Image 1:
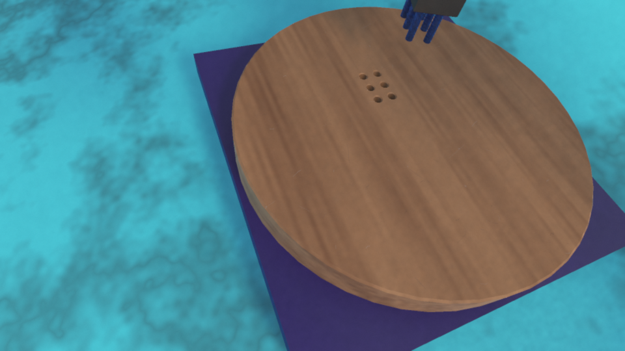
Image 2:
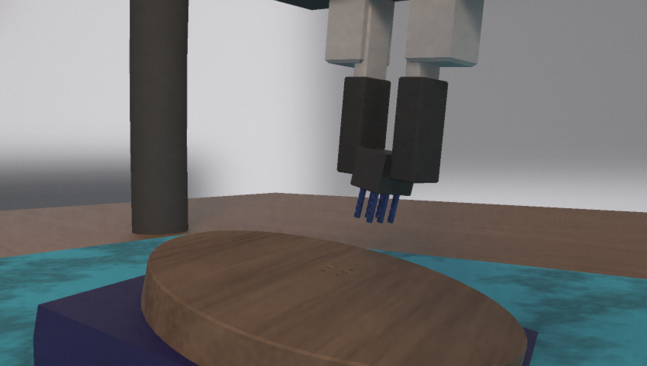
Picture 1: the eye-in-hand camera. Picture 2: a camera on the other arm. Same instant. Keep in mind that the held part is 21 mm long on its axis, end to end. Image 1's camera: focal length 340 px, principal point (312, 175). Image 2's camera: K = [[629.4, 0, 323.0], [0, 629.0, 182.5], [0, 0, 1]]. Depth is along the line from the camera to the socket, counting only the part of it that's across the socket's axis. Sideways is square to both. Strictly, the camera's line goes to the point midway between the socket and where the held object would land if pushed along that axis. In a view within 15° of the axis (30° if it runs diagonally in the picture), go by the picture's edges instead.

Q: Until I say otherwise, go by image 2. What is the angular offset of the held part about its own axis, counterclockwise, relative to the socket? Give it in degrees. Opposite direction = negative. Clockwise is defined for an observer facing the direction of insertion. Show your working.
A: Across its tip, its midline runs from (365, 216) to (381, 223)
Matched to the socket, that would run from (363, 217) to (383, 222)
So it's rolled about 22° clockwise
Final answer: -22
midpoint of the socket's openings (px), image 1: (377, 85)
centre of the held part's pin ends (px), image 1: (414, 28)
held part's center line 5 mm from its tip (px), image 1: (422, 11)
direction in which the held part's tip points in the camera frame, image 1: [-0.13, 0.52, 0.85]
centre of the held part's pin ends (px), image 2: (373, 219)
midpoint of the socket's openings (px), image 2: (338, 269)
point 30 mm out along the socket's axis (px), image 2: (358, 176)
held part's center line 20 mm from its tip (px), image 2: (388, 157)
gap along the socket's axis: 18.0 mm
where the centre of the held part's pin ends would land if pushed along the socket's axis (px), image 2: (361, 275)
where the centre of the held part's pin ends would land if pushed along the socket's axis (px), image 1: (394, 77)
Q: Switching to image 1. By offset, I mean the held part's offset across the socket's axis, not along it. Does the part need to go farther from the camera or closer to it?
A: Closer to the camera, by 6.4 mm.
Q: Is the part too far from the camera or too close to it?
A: Too far from the camera, by 6.4 mm.
